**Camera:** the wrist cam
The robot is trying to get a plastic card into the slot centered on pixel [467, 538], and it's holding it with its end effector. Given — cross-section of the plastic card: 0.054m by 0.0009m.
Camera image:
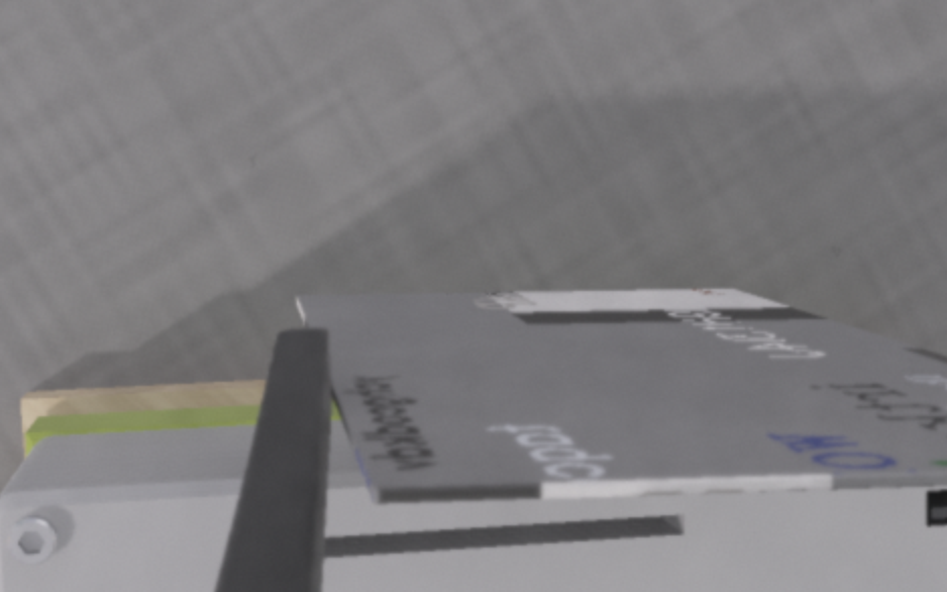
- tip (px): (517, 295)
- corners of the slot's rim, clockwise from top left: (241, 542), (684, 514), (684, 534), (242, 563)
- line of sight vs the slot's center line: 19°
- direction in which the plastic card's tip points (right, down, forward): [-0.10, -0.14, 0.99]
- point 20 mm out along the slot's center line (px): (502, 587)

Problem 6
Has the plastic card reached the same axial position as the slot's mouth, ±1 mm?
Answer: yes
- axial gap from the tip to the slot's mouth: 1 mm
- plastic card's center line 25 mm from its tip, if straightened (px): (572, 314)
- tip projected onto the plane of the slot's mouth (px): (516, 295)

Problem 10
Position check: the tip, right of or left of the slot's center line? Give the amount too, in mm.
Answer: right, 6 mm

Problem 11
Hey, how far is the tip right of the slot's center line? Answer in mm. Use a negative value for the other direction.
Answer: 6

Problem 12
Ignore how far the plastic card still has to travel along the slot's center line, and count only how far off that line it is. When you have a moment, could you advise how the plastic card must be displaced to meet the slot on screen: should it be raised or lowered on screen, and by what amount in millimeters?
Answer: Lowered, 30 mm

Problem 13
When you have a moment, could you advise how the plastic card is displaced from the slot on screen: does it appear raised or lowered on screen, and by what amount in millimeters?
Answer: Raised, 30 mm

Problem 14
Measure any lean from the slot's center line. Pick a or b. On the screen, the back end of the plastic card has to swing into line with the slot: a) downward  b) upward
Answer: b

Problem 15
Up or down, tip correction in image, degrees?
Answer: Down 3°

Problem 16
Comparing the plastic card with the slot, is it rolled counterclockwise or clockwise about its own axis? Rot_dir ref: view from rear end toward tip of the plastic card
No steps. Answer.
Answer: clockwise

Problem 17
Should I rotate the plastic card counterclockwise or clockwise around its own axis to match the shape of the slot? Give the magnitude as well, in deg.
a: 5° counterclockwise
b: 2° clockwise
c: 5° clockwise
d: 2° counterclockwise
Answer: d
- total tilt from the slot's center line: 3°
